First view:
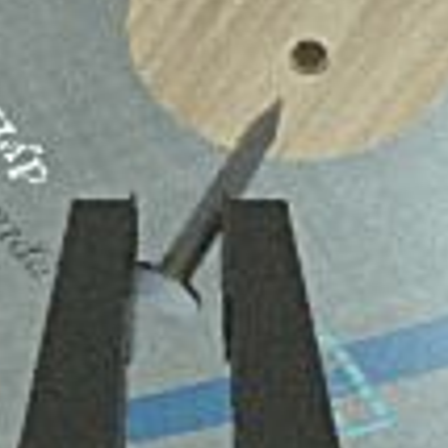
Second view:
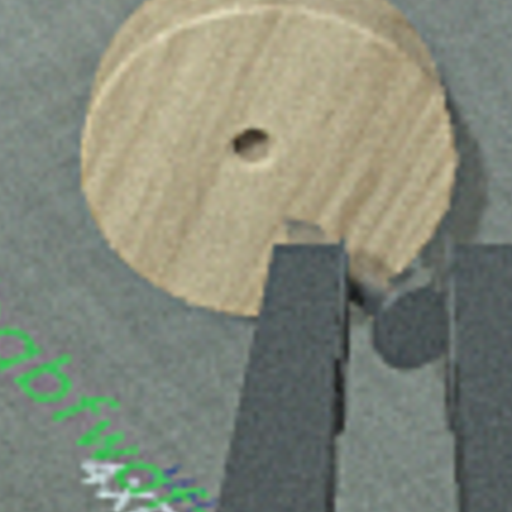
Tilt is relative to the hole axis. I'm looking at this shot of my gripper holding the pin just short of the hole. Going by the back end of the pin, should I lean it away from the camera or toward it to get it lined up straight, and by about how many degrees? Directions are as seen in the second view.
Away from the camera, 14°

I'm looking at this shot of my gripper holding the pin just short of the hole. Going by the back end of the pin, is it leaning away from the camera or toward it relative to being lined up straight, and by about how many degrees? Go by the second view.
Toward the camera, 14°

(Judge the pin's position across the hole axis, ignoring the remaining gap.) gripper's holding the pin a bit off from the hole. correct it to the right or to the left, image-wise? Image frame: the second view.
to the left

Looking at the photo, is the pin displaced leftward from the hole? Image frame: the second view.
No

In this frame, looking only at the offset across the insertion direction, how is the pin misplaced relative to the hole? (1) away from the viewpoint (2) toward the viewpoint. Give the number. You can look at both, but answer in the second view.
1

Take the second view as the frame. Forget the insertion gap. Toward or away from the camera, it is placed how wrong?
Too far away from the camera

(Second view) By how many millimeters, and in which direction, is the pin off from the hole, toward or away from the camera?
2.0 mm away from the camera

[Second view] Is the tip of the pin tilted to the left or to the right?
The tip is tilted to the left.

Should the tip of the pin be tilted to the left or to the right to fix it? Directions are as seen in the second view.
The tip should be tilted to the right.
